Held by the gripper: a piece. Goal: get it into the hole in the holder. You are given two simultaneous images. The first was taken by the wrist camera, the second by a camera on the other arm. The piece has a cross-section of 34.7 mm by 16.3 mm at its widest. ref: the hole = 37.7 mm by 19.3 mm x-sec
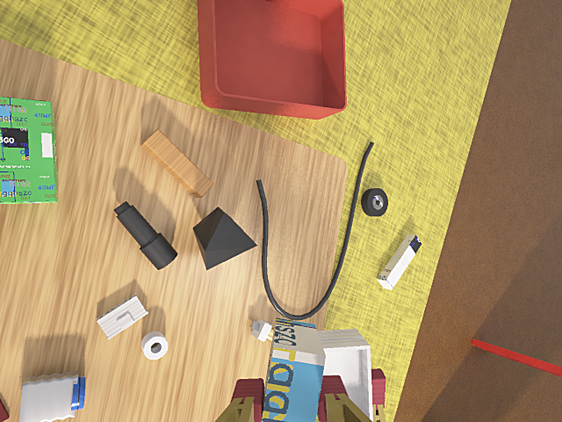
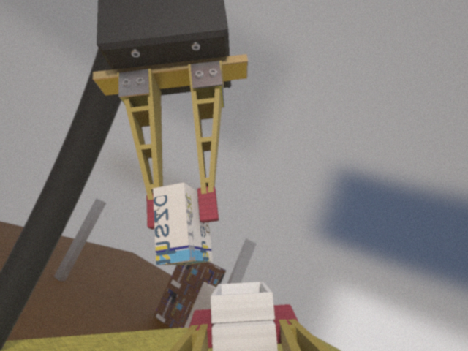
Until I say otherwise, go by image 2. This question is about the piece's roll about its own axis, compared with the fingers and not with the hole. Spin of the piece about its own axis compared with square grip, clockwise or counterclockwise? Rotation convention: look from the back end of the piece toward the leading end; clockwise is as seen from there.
Clockwise
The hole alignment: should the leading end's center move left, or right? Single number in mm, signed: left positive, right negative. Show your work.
Leading end at (187,262), hole at (241,287)
Gap along the axis ≈ 11.1 mm
Pushed straight in, it lands at (187,286)
Its miss has a component of 53.2 px left
Scale that way ≈ 2.17 px/mm
Offset = 53.2 / 2.17 = 24.5 mm
=> -24.5
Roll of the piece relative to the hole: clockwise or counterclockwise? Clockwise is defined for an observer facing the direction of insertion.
Clockwise
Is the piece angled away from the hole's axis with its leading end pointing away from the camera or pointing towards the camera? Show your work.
If it were straight, the piece would be seen about 89° from end-on
It's seen about 93° from end-on
Its back end leans 93 - 89 = 4° away from the camera, so its leading end points towards the camera
=> Towards
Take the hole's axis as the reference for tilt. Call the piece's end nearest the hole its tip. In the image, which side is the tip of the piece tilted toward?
Right
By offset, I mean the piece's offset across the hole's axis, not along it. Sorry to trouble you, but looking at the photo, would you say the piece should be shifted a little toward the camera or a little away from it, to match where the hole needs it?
toward
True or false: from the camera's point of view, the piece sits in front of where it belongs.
False
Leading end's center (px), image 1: (288,363)
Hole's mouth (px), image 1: (347,392)
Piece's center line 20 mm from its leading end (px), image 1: (289,385)
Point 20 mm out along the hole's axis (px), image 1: (360,419)
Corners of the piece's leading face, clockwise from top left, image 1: (275,317), (314,324), (301,410), (261,403)
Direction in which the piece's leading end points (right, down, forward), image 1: [0.00, 0.06, 1.00]
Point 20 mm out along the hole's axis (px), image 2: (238,240)
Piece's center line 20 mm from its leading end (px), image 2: (184,223)
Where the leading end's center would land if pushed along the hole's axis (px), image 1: (286,352)
